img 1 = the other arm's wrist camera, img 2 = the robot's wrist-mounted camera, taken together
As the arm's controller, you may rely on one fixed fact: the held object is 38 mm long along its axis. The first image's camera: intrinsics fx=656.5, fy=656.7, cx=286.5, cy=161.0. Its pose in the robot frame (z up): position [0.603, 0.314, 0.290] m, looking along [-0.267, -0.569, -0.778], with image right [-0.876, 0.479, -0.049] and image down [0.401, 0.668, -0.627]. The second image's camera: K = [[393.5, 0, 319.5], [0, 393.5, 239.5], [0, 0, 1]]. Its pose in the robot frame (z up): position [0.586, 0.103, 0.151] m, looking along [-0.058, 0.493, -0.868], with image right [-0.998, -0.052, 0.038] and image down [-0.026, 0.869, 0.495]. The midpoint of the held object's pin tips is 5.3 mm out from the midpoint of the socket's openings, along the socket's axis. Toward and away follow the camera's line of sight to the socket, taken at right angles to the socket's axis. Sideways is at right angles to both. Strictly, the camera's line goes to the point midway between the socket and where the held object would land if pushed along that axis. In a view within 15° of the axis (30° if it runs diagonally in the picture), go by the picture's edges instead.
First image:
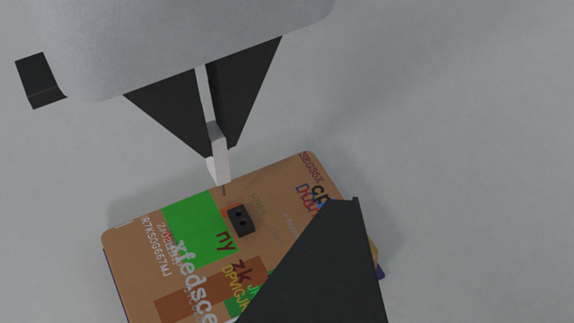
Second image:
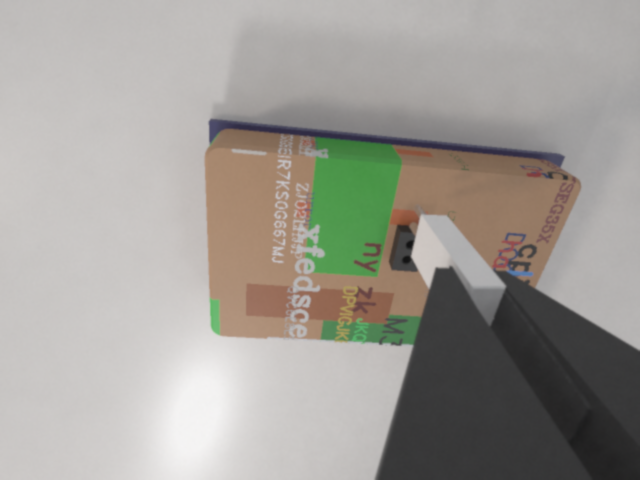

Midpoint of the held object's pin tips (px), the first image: (221, 190)
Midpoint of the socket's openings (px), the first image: (240, 217)
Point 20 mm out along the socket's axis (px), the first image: (235, 190)
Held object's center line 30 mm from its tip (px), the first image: (214, 144)
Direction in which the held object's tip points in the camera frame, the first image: [0.01, 0.65, 0.76]
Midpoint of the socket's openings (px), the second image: (409, 252)
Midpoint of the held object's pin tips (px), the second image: (415, 217)
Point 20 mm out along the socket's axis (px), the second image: (428, 295)
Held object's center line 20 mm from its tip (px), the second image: (443, 258)
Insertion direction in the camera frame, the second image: [-0.04, -0.49, 0.87]
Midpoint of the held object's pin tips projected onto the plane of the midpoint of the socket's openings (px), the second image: (410, 208)
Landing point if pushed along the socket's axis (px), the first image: (222, 197)

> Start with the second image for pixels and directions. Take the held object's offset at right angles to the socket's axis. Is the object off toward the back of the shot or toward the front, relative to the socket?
Toward the front

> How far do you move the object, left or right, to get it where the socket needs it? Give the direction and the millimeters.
5.7 mm left

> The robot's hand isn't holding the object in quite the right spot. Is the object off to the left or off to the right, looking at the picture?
It's off to the right.

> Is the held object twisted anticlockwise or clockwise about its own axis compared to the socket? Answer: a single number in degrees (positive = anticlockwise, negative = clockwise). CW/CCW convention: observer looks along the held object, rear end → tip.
1

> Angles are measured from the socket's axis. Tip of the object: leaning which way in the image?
Left

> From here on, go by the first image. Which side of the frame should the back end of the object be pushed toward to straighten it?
Left
